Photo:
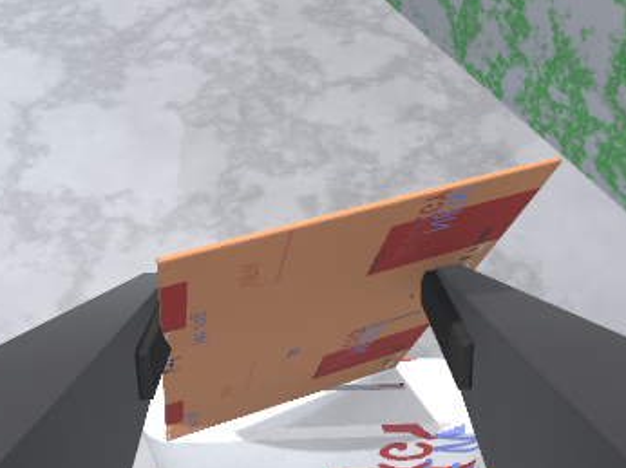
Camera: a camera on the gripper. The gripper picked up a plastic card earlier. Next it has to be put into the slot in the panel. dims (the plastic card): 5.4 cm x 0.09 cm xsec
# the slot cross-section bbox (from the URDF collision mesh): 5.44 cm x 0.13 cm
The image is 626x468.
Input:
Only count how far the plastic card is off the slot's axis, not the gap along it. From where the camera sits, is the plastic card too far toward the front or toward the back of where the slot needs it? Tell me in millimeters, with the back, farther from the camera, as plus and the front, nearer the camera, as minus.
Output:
-4.4 mm
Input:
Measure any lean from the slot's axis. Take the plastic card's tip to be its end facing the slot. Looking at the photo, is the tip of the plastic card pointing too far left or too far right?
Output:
It's pointing too far left.
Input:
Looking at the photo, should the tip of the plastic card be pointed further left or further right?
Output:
It should be pointed further right.
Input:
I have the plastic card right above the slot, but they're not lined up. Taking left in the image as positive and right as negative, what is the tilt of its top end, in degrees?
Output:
-8°
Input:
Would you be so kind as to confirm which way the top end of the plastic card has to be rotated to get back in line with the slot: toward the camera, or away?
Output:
Away
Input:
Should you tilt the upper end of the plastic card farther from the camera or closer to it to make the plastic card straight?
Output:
farther
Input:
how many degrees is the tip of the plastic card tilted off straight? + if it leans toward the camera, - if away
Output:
-14°
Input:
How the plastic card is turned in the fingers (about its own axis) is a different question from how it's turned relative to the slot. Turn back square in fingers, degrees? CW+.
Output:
+19°
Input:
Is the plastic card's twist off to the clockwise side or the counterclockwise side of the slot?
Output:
counterclockwise
